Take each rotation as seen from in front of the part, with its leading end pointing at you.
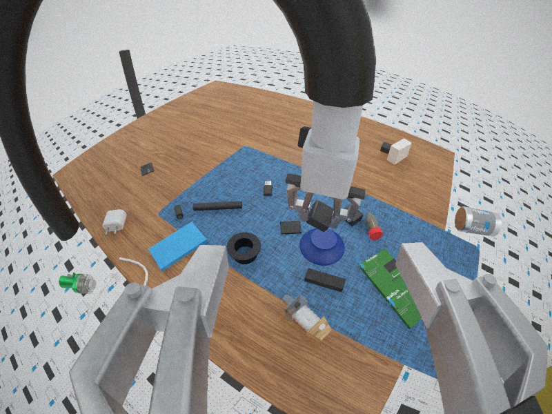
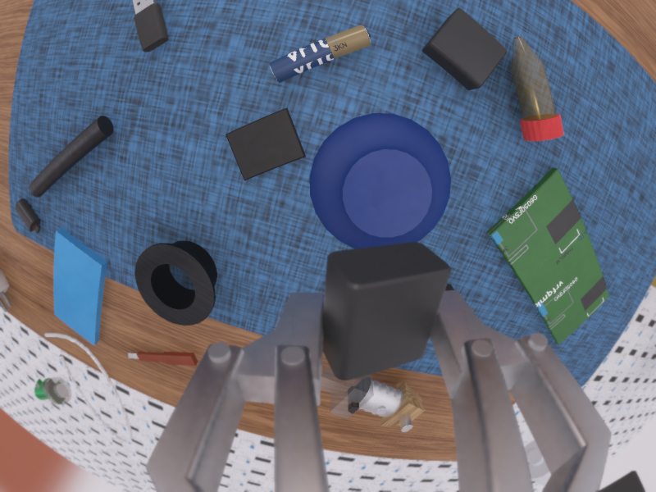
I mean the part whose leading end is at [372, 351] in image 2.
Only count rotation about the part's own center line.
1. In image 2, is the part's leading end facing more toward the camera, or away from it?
away
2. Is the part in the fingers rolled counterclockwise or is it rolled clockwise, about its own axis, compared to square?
clockwise
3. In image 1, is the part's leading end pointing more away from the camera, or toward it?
toward
